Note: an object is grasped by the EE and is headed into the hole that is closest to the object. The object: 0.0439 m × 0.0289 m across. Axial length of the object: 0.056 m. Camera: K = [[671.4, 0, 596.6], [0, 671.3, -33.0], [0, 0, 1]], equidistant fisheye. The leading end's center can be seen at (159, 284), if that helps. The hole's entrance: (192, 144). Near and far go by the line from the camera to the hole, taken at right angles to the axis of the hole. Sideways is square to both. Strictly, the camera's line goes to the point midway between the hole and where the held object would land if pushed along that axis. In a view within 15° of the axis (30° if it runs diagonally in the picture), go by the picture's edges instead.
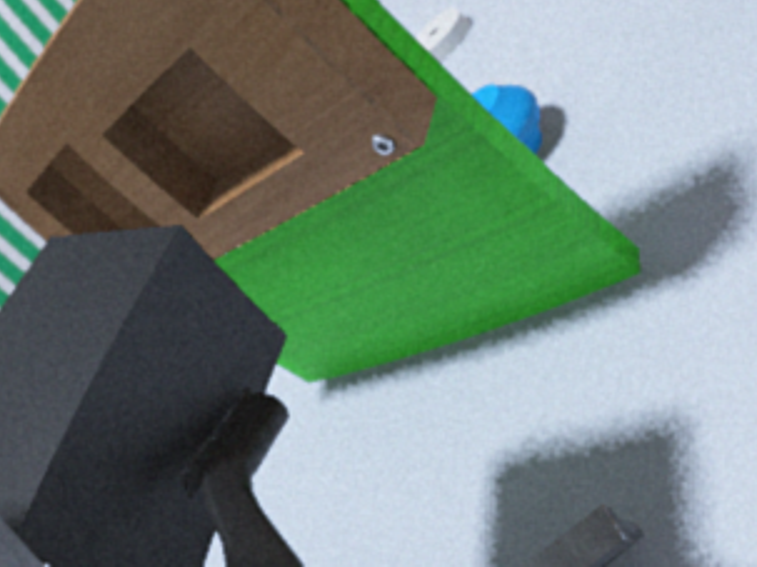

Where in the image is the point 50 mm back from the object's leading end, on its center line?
(41, 517)

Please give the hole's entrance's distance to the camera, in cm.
15.7 cm

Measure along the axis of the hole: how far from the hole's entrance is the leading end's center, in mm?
36.4 mm

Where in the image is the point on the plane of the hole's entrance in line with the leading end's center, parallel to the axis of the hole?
(228, 152)

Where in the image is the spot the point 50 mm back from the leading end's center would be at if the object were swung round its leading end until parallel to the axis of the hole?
(57, 526)

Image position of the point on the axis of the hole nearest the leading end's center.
(119, 272)

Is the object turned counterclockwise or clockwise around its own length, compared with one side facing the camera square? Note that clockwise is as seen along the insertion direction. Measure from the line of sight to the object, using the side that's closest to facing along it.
Clockwise

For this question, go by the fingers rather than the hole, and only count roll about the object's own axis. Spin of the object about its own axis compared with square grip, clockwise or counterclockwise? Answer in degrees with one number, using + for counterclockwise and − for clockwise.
23.4

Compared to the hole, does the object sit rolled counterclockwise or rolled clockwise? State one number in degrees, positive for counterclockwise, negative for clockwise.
-15.6

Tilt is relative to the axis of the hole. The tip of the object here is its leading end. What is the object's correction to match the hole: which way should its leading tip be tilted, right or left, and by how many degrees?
Left, 3.1 degrees

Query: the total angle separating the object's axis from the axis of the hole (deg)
3.3 deg
